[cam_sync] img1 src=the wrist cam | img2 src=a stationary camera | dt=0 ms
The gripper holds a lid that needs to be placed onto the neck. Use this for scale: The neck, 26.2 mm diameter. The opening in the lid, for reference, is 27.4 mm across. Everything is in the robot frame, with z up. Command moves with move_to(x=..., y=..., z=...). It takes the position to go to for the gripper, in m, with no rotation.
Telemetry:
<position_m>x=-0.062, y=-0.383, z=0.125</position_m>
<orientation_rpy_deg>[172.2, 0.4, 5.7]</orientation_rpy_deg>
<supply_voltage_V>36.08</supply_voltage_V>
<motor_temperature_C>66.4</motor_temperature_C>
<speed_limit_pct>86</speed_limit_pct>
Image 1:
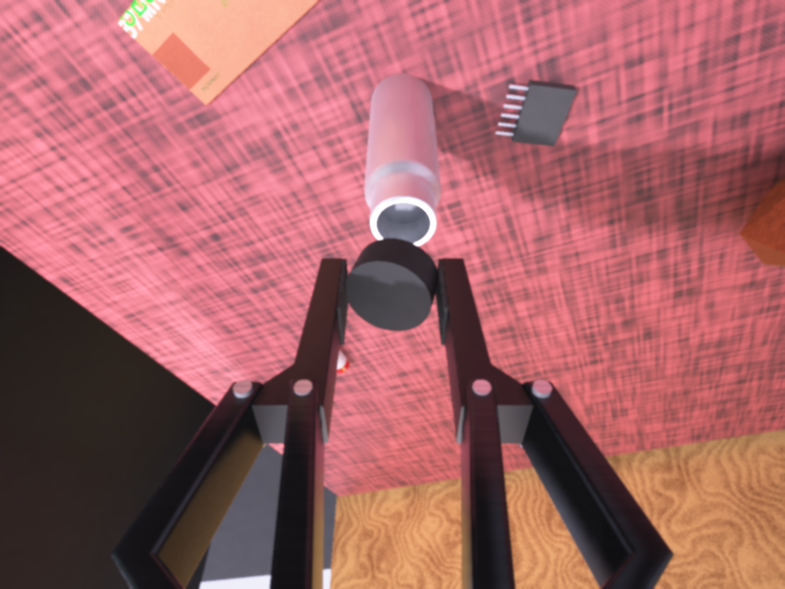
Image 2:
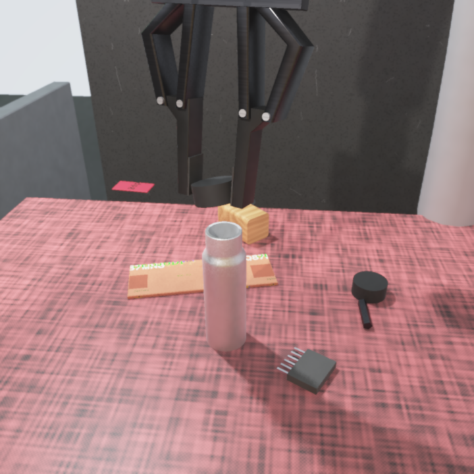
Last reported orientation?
[172.2, 0.4, 5.7]
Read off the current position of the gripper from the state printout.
x=-0.062, y=-0.383, z=0.125
